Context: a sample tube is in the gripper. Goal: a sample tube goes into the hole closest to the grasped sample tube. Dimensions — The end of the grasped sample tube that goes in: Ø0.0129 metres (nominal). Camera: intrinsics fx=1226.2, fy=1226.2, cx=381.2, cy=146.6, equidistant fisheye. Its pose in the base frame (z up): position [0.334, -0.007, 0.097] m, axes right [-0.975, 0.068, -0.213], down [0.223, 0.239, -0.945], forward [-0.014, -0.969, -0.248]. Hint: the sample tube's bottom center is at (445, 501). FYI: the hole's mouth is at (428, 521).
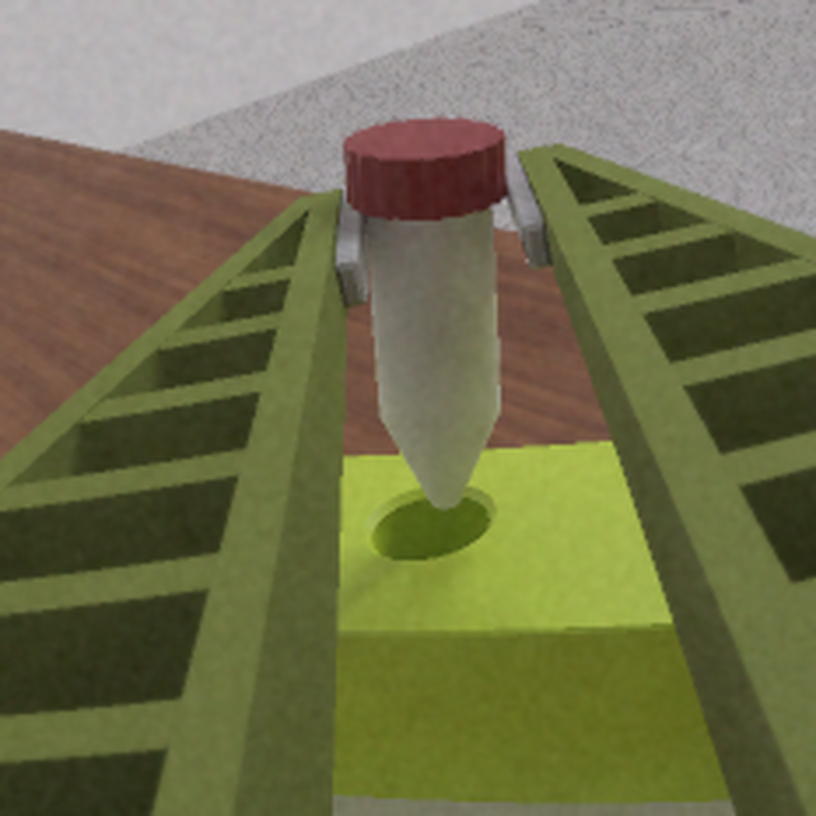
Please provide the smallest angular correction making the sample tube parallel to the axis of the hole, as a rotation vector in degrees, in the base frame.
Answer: [1, 8, 0]

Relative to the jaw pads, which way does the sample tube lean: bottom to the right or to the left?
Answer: Left

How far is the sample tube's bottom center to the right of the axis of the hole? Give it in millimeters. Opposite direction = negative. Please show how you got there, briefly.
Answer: Bottom at (445, 501), hole at (428, 521)
Gap along the axis ≈ 2.1 mm
Pushed straight in, it lands at (449, 517)
Its miss has a component of 20.7 px to the right
Scale that way ≈ 8.97 px/mm
Offset = 20.7 / 8.97 = 2.3 mm
=> 2.3

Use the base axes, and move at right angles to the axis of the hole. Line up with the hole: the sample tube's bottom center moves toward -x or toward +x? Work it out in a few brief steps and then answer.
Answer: Move to the right ≈ -2.3 mm, along [-1.00, -0.01, 0.00]
Move further from the camera ≈ 0.2 mm, along [0.01, -1.00, 0.00]
x: -2.3 × -1.0 + 0.2 × 0.01 = 2.3 mm
=> +x

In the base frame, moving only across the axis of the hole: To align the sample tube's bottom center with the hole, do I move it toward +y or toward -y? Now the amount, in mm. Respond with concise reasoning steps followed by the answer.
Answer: Move to the right ≈ -2.3 mm, along [-1.00, -0.01, 0.00]
Move further from the camera ≈ 0.2 mm, along [0.01, -1.00, 0.00]
y: -2.3 × -0.01 + 0.2 × -1.0 = -0.2 mm
=> -y, 0.2 mm

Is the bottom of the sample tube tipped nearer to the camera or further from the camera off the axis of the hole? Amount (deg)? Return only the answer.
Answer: Further, 1 deg

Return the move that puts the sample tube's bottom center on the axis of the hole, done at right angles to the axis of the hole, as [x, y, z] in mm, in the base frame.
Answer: [2.3, -0.1, 0.0]
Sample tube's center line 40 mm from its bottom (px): (425, 153)
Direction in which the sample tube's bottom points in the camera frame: [0.07, 0.96, 0.26]
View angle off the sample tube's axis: 58 deg
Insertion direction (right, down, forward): [0.21, 0.95, 0.25]
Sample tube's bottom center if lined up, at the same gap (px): (424, 505)
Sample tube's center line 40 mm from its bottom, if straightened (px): (367, 161)
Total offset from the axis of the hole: 2.3 mm
